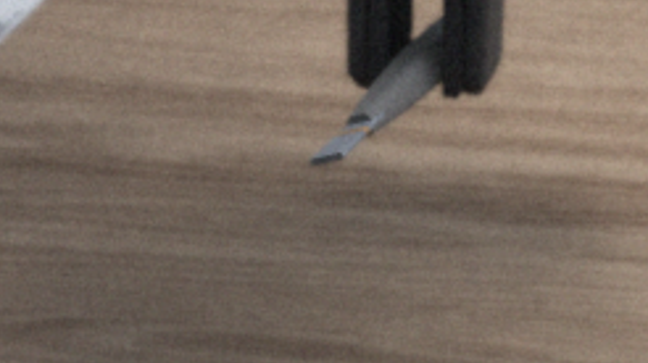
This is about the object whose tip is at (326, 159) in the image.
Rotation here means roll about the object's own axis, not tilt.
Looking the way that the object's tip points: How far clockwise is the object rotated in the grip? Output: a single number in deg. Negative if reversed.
+18.1
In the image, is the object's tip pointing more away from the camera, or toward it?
toward
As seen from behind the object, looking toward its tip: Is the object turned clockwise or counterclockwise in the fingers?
clockwise
